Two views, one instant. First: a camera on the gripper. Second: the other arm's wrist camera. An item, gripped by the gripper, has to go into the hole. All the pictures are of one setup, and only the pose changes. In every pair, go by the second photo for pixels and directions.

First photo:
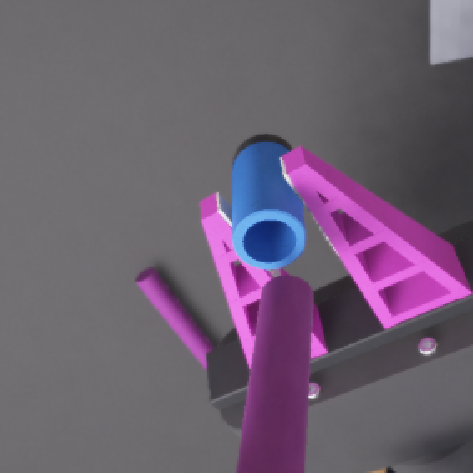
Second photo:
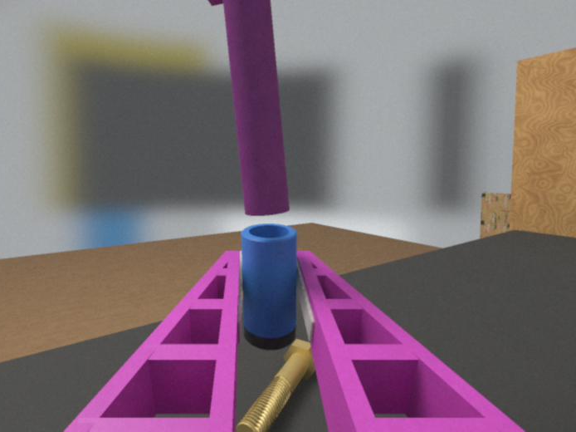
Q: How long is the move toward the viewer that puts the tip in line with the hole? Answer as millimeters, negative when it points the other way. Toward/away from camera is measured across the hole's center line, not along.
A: -9.0
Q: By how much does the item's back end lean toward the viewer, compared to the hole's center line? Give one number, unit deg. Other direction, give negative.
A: -5
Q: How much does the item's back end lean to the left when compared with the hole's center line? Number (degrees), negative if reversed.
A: 5
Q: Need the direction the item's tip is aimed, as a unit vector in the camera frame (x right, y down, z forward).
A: [0.10, 0.99, 0.08]

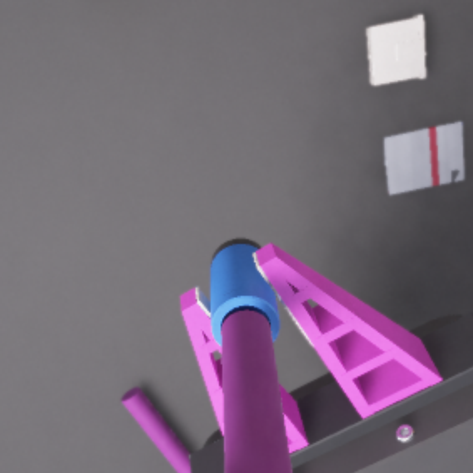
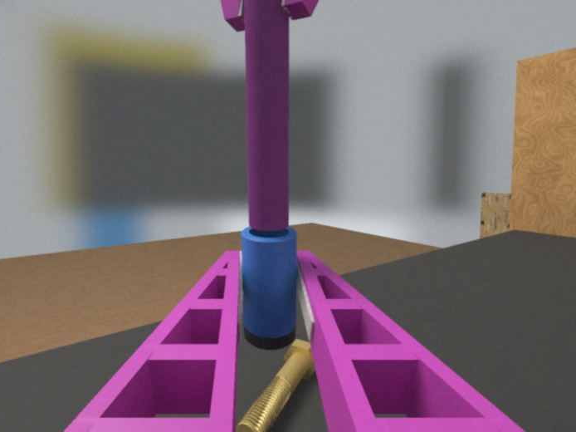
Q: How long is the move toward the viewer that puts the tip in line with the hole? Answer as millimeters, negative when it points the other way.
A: 0.0
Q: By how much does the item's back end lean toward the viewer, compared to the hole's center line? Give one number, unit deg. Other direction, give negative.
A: 0
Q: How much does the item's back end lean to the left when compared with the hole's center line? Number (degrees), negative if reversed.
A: 0
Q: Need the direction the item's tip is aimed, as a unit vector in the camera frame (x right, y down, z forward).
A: [0.02, 0.98, 0.18]

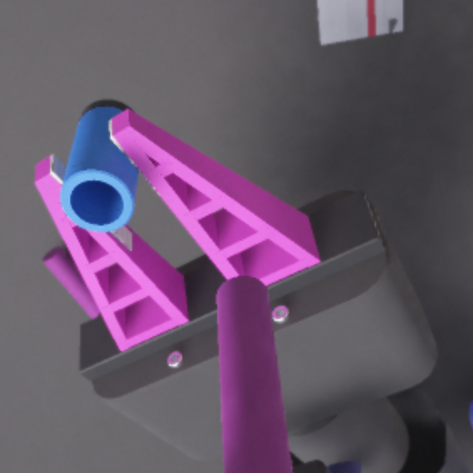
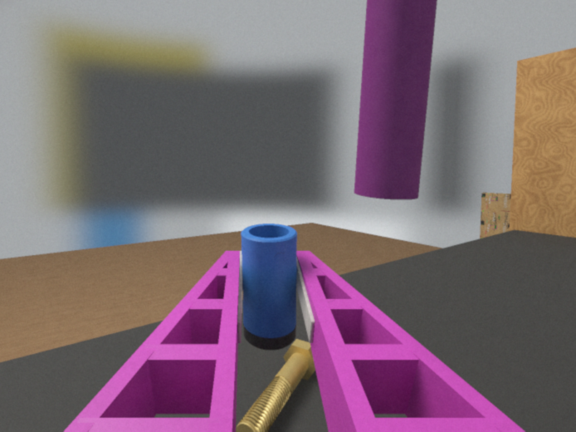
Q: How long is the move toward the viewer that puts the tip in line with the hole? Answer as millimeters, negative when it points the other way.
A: -21.9
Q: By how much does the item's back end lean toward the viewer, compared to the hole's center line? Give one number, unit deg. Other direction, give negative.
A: -3
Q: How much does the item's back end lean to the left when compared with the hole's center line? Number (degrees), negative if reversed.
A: -2
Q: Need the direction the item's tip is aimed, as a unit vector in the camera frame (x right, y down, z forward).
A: [-0.02, 0.99, 0.14]

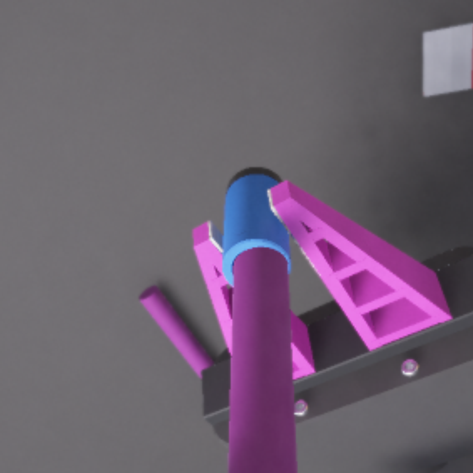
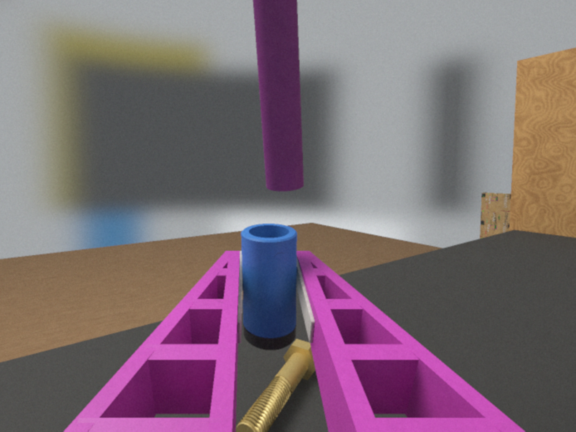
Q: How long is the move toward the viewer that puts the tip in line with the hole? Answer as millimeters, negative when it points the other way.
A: 8.2
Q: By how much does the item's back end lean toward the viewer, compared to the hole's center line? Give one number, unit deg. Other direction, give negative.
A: 7
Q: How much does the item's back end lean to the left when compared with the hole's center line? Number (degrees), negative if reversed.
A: 3
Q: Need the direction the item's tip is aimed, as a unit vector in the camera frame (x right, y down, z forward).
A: [0.09, 0.95, 0.29]

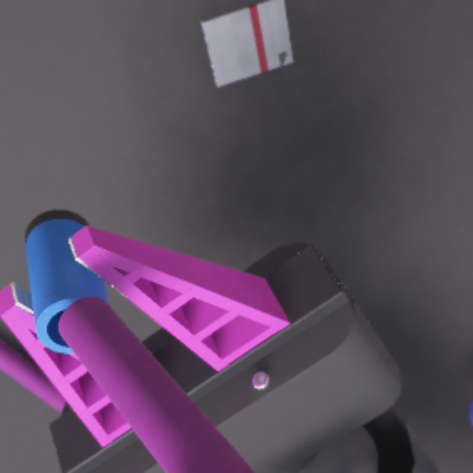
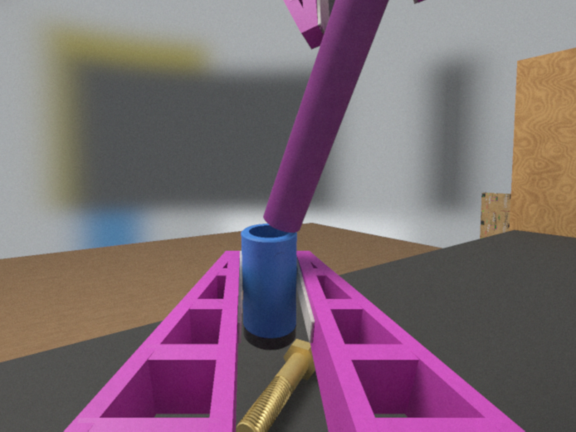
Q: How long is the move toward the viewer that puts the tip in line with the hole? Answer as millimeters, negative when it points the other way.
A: 2.3
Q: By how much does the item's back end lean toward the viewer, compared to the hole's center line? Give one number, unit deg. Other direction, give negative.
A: 9
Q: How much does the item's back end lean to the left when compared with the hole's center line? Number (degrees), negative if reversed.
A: -18
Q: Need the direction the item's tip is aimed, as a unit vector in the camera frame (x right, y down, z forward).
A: [-0.27, 0.90, 0.35]
